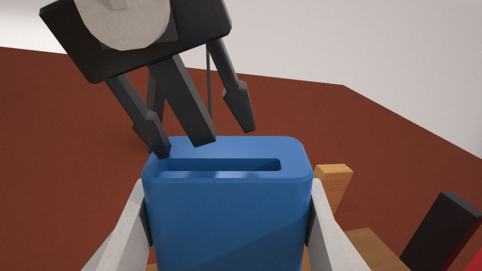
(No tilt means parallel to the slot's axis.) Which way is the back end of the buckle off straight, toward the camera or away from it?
Toward the camera, by 9°.
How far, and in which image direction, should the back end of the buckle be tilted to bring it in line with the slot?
21° to the right
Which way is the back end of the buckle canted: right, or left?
It's canted left.
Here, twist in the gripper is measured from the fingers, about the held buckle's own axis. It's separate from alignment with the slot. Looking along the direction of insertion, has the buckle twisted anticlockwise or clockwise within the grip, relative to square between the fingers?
clockwise
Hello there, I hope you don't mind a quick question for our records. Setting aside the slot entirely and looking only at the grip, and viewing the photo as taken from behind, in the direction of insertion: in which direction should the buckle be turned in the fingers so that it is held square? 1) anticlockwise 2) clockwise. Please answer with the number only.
1
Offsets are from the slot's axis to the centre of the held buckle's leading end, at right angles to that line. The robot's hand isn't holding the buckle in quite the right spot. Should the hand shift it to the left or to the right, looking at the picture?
It should shift it to the right.
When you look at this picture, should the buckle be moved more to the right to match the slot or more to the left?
right
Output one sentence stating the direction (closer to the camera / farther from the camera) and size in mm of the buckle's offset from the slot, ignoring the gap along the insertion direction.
The buckle is 5 mm farther from the camera.
